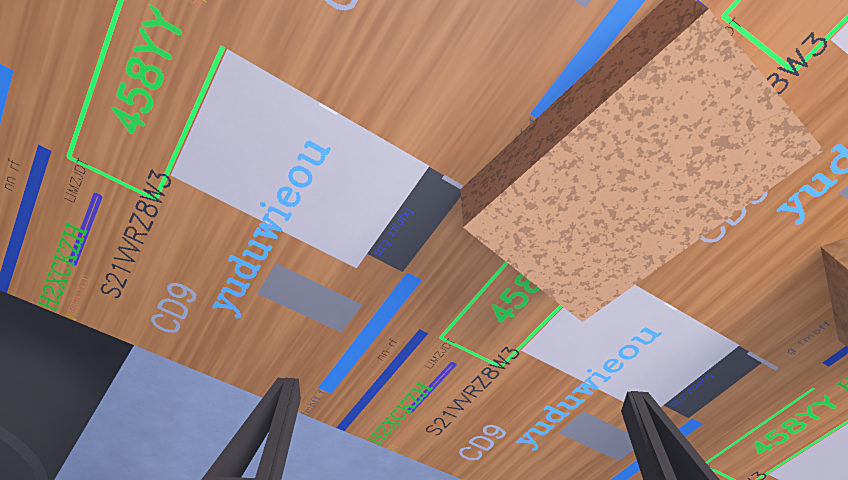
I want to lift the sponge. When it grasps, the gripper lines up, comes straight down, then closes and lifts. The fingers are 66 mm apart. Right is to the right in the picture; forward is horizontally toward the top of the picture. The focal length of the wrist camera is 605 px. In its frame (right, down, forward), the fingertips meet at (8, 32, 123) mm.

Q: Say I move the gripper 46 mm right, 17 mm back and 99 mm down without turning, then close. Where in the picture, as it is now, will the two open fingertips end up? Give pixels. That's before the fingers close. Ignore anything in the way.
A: (487, 211) and (673, 219)

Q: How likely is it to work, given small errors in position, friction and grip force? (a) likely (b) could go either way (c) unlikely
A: c

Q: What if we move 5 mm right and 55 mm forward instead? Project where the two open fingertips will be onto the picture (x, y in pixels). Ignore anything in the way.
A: (294, 136) and (725, 154)

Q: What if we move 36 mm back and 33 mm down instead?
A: (336, 388) and (570, 397)
